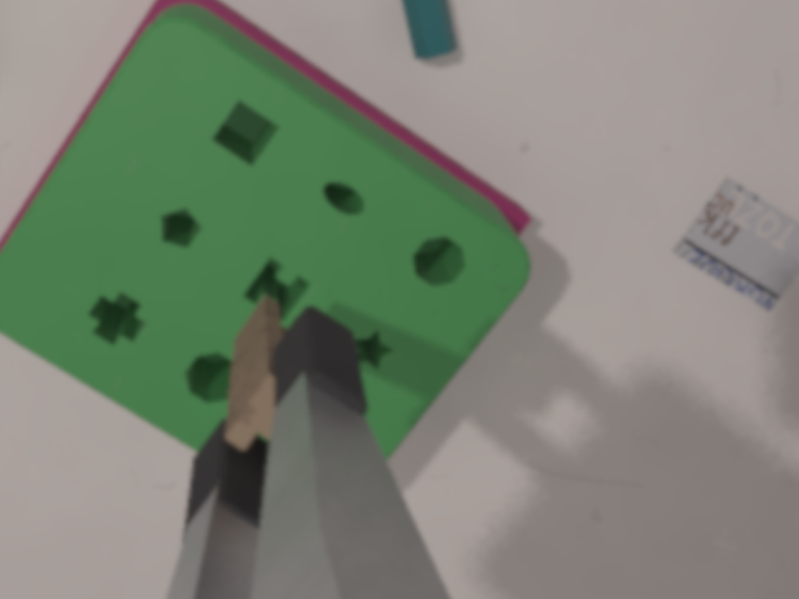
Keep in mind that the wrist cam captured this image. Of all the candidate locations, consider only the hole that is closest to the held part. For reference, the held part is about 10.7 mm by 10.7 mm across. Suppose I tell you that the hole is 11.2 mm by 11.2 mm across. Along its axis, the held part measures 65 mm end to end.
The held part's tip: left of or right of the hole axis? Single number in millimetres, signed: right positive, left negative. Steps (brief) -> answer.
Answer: Tip at [272, 331], hole at [276, 290]
Gap along the axis ≈ 33.0 mm
Pushed straight in, it lands at [271, 274]
Its miss has a component of 5.2 px left
Scale that way ≈ 4.38 px/mm
Offset = 5.2 / 4.38 = 1.2 mm
=> -1.2
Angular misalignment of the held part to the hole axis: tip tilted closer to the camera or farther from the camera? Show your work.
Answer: If it were straight, the held part would be seen about 23° from end-on
It's seen about 12° from end-on
Its tail end leans 23 - 12 = 11° closer to the camera, so its tip points farther from the camera
=> Farther
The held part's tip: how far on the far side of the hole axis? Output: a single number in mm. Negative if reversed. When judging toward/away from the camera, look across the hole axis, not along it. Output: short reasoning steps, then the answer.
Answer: Tip at [272, 331], hole at [276, 290]
Gap along the axis ≈ 33.0 mm
Pushed straight in, it lands at [271, 274]
Its miss has a component of 16.5 px closer to the camera
Scale that way ≈ 4.12 px/mm
Offset = 16.5 / 4.12 = 4.0 mm
=> -4.0
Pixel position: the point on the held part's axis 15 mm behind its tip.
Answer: [273, 348]
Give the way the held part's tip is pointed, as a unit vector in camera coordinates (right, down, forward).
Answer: [-0.01, -0.06, 1.00]
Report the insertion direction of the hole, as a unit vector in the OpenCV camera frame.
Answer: [0.00, -0.26, 0.97]
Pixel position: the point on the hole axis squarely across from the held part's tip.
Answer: [278, 350]
